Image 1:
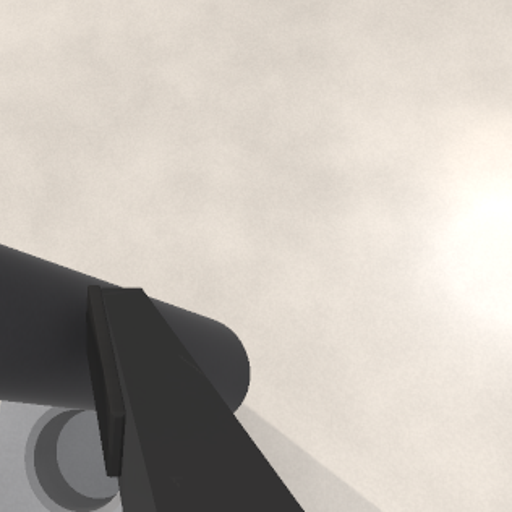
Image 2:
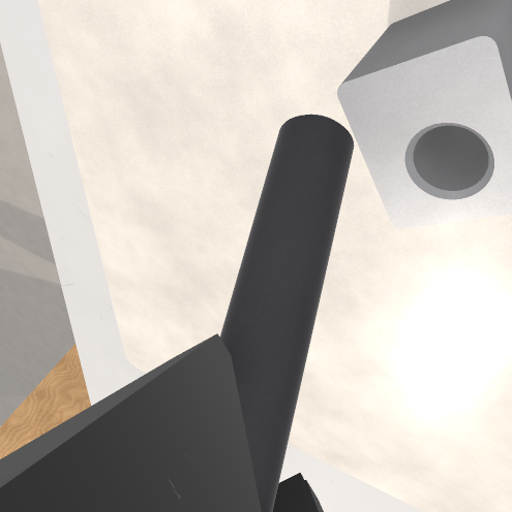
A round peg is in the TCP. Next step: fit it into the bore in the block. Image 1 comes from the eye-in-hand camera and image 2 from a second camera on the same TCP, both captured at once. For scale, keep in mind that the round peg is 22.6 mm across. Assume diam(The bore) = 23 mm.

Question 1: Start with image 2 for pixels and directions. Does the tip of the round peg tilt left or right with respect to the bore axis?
left
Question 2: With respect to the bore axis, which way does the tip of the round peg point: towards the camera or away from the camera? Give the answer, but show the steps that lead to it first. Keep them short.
If it were straight, the round peg would be seen about 38° from end-on
It's seen about 51° from end-on
Its rear end leans 51 - 38 = 13° away from the camera, so its tip points towards the camera
Answer: towards
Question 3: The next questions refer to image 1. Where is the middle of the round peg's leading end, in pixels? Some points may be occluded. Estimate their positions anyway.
[204, 369]
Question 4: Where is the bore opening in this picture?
[78, 460]
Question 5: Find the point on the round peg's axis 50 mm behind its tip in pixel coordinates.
[104, 346]
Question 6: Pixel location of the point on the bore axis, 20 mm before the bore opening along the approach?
[67, 464]
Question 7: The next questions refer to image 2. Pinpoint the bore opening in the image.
[448, 163]
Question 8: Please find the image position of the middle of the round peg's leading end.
[317, 137]
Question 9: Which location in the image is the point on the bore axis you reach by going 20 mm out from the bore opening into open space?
[429, 200]
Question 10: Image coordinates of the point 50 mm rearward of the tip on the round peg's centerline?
[279, 285]
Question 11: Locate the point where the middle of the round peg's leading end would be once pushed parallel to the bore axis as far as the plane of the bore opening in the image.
[341, 105]
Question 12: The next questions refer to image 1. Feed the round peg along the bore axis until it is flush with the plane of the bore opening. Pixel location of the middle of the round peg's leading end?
[204, 373]
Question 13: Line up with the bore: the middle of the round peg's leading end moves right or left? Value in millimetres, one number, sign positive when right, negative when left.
-32.1
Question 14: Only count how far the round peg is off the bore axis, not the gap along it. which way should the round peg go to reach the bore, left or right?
left
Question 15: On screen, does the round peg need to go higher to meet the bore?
No
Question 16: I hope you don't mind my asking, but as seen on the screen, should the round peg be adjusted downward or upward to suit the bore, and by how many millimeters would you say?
Downward, 19.7 mm
